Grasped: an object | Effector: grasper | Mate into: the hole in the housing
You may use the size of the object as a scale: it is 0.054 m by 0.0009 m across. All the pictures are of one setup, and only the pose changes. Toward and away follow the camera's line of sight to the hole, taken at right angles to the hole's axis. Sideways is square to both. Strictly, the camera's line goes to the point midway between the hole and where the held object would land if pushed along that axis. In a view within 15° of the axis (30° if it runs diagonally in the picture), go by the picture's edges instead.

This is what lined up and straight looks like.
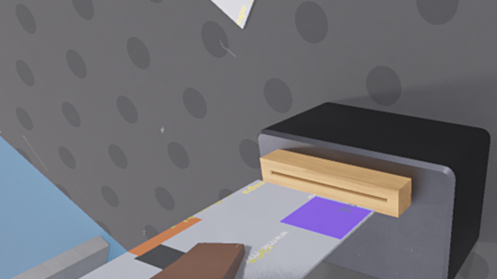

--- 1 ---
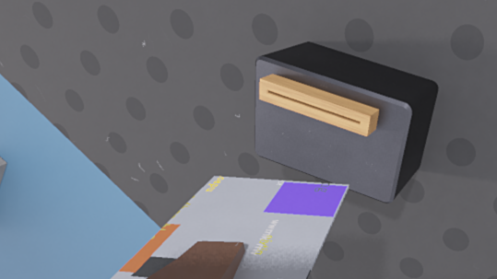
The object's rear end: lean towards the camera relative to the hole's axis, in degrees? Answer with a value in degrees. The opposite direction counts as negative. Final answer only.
9.2
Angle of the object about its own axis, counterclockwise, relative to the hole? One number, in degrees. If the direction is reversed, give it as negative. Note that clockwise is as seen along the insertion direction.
10.8
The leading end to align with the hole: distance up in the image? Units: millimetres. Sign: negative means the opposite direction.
19.7
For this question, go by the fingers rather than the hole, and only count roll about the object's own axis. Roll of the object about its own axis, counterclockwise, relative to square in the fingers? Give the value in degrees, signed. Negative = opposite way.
0.6
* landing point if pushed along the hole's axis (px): (357, 125)
